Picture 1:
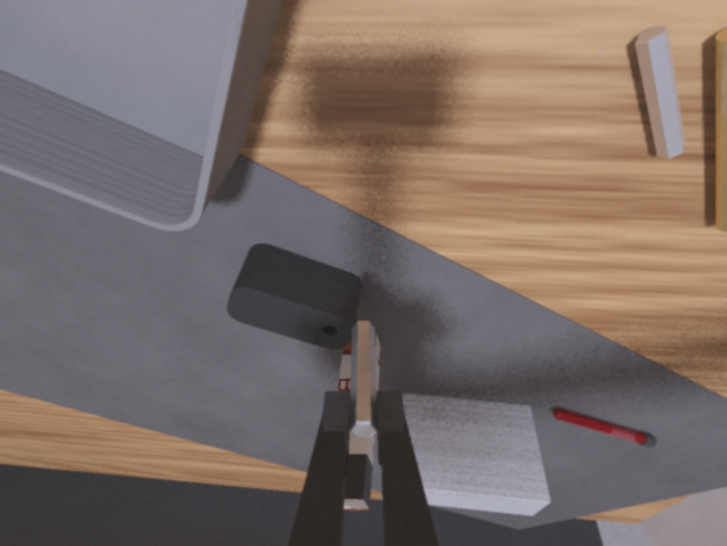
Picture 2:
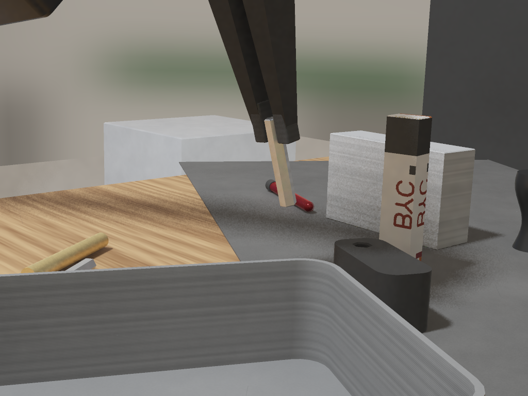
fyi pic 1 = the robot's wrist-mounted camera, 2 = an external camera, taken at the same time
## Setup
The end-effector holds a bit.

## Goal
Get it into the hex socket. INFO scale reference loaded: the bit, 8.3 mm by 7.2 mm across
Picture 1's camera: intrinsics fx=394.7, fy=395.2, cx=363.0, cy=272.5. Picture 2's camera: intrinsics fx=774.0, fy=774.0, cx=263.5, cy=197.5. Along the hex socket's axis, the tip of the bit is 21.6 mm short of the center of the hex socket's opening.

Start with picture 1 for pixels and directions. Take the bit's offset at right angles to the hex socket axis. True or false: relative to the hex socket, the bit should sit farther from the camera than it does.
True

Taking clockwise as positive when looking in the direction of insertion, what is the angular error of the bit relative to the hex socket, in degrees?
-23°

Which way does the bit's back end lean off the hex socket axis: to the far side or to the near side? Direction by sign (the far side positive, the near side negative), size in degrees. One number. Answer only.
-12

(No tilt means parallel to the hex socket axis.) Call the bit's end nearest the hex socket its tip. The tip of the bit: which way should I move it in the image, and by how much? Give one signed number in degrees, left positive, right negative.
-4°

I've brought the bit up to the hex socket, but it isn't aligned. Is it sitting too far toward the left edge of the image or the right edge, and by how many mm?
The right edge, 13.8 mm
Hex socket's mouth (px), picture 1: (329, 331)
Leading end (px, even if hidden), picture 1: (363, 327)
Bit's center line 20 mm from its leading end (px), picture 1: (363, 367)
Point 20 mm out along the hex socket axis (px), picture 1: (323, 368)
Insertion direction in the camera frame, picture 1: [0.09, -0.71, 0.69]
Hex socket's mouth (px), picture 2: (362, 244)
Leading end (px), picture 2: (288, 204)
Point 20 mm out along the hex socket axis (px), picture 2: (364, 206)
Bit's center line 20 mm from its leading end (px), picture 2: (281, 165)
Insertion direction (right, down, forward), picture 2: [-0.03, 0.98, 0.21]
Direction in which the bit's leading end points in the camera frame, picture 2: [0.18, 0.94, 0.28]
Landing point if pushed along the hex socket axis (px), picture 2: (287, 247)
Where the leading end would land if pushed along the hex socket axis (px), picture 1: (368, 285)
